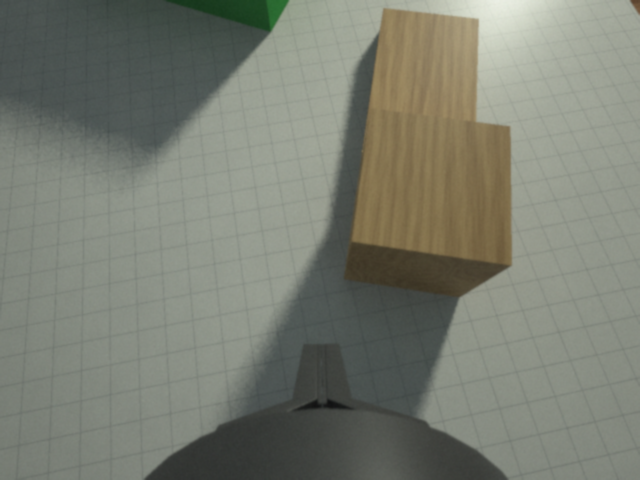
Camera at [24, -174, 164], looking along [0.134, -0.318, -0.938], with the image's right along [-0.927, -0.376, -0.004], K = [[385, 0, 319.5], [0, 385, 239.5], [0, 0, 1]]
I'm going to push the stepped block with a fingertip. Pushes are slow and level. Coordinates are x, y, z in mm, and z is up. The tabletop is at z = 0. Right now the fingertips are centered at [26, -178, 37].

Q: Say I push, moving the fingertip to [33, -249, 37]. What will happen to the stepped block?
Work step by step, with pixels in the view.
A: The push goes from [321, 366] to [373, 173].
In the view, it goes mostly up.
The center of mass is at [419, 163]. Projected to the push's height, it's at [431, 138].
The push's line passes left of the center of mass.
Pushing up, left of the center of mass, turns it clockwise.
Answer: It slides, and turns clockwise by about 10° (seen from above).

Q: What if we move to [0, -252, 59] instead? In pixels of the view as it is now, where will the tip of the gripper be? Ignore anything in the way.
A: [485, 166]

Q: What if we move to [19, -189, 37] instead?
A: [353, 341]

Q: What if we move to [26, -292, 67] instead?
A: [448, 32]

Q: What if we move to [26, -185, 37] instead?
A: [329, 345]

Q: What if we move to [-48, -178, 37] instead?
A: [559, 468]

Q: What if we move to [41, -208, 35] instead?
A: [312, 266]
